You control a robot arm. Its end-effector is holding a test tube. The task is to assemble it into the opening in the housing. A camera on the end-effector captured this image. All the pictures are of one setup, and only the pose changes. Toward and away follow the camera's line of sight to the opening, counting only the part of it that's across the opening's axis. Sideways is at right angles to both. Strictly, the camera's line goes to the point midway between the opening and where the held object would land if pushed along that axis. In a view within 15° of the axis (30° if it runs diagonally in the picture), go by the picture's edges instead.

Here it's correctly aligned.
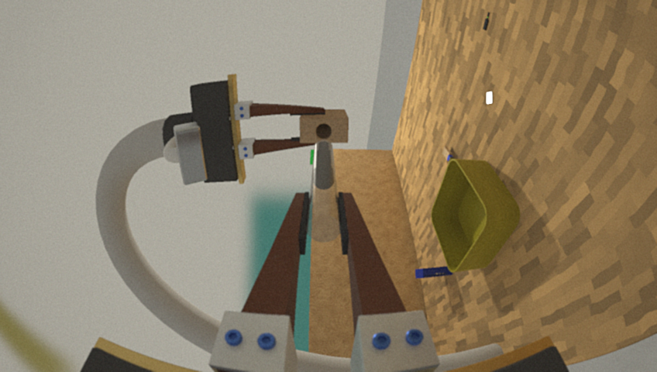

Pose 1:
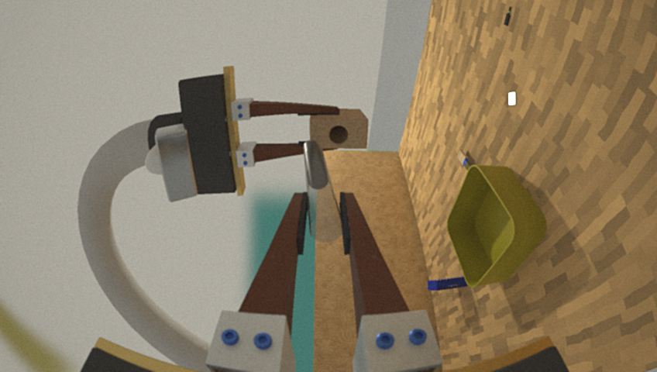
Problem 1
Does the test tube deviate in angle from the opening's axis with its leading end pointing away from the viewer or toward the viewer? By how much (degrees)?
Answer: 1° toward
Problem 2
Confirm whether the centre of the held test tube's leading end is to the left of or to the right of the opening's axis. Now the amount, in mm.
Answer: 23.1 mm left
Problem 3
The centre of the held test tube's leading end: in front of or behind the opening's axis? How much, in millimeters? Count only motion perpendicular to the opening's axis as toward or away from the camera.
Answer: 7.0 mm behind
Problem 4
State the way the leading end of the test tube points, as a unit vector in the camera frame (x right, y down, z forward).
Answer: [-0.11, -0.45, 0.89]

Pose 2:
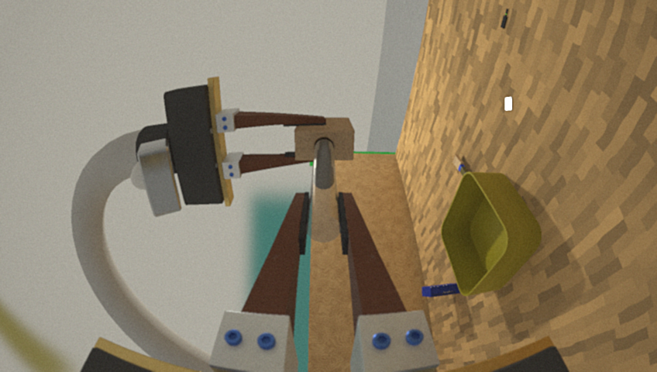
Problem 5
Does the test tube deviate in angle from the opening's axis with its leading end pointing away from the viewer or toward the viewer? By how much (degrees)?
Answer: 0°
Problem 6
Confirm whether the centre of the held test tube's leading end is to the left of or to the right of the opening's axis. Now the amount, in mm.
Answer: 0.0 mm
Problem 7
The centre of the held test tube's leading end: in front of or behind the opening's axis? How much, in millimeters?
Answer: 0.5 mm in front
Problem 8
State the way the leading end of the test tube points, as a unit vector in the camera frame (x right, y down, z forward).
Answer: [-0.01, -0.44, 0.90]

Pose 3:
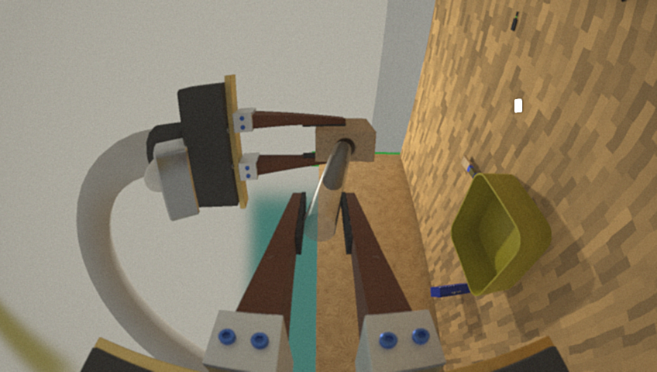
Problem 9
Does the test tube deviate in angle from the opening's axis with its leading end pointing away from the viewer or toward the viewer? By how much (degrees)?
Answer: 3° away
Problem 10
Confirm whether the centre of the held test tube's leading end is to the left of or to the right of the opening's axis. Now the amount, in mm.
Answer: 2.8 mm left
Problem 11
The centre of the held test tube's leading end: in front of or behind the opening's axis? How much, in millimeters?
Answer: 0.5 mm behind
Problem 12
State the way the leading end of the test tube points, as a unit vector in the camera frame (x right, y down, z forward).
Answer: [0.15, -0.42, 0.89]

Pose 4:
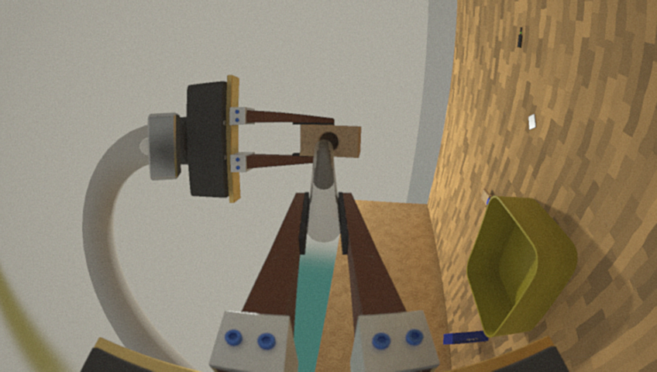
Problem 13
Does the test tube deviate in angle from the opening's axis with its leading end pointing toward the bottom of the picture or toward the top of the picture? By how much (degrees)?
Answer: 14° up
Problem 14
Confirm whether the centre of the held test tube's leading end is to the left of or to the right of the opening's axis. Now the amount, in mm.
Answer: 3.9 mm left
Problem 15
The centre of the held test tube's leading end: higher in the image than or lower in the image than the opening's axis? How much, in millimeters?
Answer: 5.3 mm lower
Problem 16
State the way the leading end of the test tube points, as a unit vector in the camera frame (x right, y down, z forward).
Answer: [-0.01, -0.44, 0.90]

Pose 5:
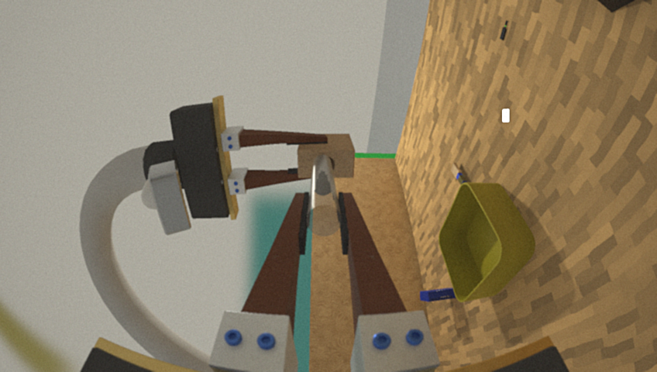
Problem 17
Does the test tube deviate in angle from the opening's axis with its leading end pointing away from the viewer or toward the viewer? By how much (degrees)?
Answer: 9° away
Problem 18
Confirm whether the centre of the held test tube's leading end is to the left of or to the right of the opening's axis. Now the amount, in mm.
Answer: 3.3 mm left
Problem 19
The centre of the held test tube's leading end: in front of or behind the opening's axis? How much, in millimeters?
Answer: 5.8 mm in front
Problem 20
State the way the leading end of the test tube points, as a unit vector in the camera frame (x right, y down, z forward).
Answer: [-0.03, -0.30, 0.95]

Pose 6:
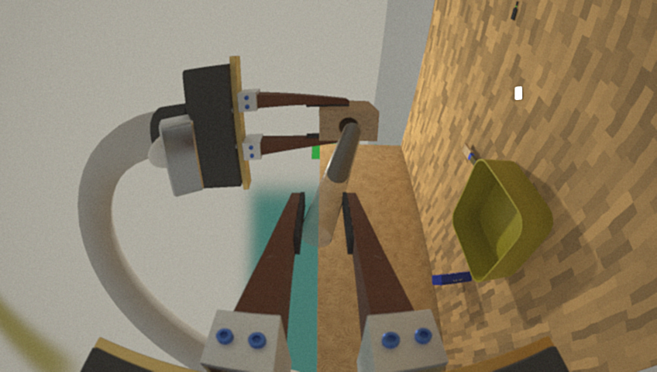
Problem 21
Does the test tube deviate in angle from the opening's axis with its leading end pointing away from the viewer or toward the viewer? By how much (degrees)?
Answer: 4° toward
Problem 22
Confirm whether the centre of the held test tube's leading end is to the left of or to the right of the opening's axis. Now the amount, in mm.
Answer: 2.0 mm right
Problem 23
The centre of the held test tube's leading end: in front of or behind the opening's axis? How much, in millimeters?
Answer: 1.0 mm behind
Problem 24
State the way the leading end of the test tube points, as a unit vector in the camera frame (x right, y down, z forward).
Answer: [0.23, -0.59, 0.78]

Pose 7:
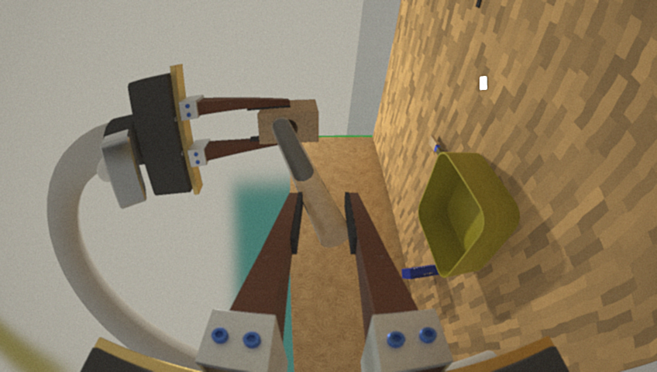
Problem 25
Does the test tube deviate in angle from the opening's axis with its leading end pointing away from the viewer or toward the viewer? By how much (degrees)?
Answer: 8° toward
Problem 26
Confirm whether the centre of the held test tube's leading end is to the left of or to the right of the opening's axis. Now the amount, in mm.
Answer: 7.0 mm left
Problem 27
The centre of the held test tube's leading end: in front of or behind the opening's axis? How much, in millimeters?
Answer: 5.7 mm in front
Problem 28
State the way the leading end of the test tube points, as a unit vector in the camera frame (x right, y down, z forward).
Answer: [-0.37, -0.63, 0.69]
